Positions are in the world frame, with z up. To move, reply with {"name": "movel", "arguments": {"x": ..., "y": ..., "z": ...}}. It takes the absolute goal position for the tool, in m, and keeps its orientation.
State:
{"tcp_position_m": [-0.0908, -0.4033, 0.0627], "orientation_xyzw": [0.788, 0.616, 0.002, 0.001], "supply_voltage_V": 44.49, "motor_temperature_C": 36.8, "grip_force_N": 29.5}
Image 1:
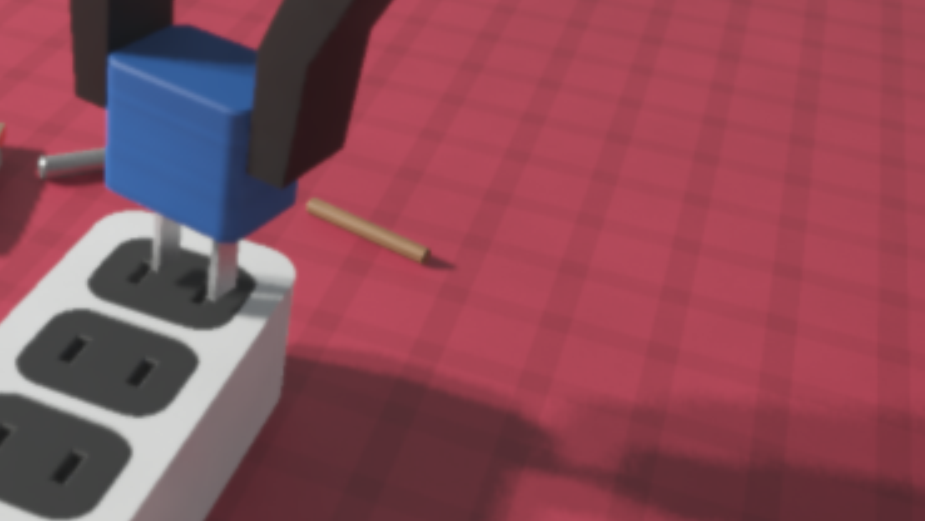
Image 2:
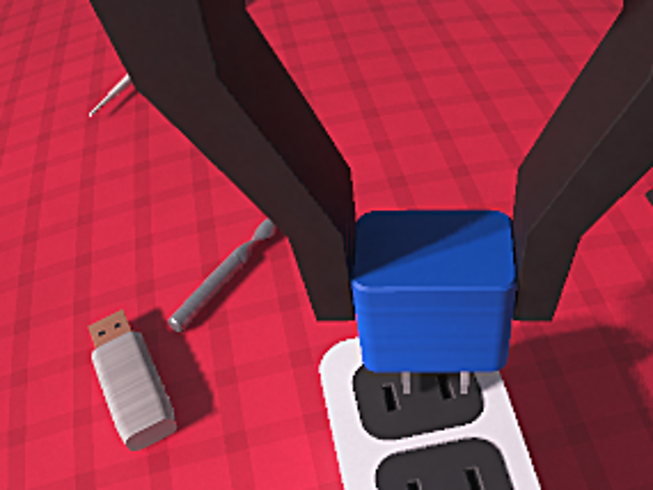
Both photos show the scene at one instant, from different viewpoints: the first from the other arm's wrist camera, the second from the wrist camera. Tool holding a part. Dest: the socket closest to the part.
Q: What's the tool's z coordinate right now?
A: 0.0627 m

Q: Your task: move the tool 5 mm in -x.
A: {"name": "movel", "arguments": {"x": -0.0958, "y": -0.4033, "z": 0.0627}}

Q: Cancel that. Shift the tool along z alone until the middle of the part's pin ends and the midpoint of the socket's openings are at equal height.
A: {"name": "movel", "arguments": {"x": -0.0908, "y": -0.4033, "z": 0.0607}}
